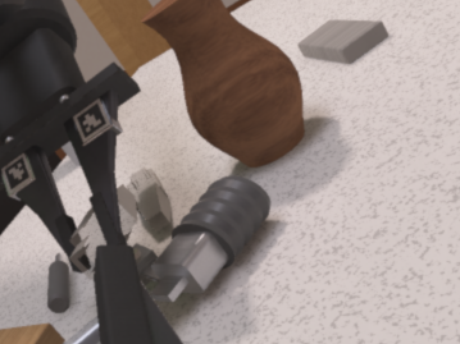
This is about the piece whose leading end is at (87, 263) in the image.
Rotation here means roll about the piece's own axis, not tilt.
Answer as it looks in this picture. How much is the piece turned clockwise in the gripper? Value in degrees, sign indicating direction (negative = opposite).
-9
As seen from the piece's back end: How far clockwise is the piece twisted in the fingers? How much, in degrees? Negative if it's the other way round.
9
